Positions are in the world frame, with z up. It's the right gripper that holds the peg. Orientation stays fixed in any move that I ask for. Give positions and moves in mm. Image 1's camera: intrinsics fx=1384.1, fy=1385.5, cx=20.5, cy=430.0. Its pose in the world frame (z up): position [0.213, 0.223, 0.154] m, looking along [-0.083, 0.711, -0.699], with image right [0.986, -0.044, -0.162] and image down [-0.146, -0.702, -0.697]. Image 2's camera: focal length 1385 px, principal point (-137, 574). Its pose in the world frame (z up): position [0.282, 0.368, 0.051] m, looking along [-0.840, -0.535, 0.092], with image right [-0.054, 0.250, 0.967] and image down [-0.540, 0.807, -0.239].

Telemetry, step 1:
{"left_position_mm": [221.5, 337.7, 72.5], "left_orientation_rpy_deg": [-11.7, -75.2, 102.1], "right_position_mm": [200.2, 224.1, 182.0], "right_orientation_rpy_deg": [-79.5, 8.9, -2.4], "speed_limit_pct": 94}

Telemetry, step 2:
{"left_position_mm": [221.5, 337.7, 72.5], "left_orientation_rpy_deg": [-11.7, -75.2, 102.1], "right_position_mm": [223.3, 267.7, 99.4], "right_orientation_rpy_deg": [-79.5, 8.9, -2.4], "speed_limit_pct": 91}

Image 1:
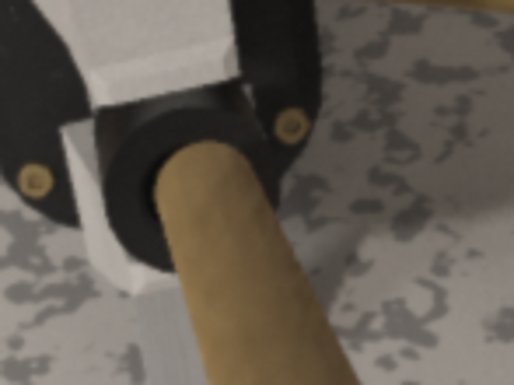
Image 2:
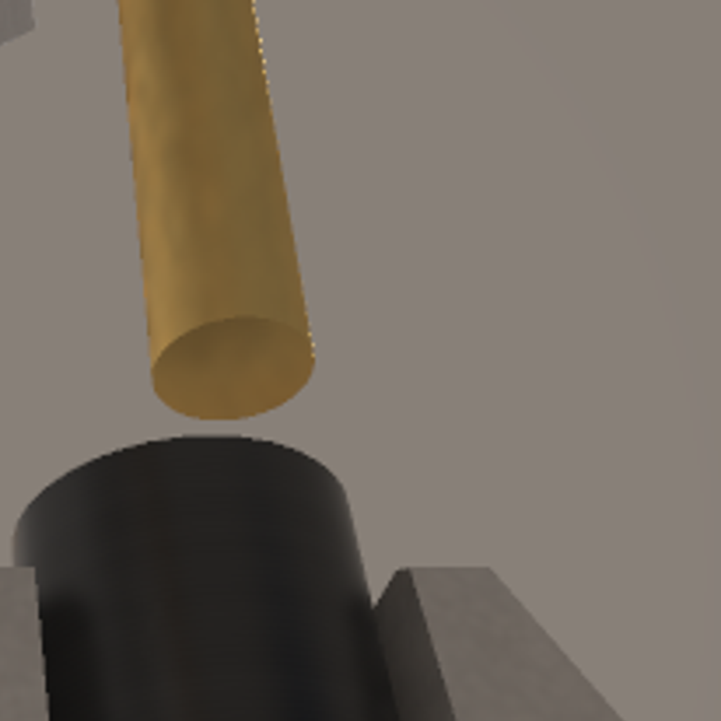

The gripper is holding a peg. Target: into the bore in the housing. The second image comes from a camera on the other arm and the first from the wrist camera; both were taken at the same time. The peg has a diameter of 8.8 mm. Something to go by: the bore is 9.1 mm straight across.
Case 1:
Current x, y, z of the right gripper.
[223.3, 267.7, 99.4]

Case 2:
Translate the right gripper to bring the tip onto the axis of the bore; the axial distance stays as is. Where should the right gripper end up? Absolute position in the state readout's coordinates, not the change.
[222.8, 266.6, 95.3]
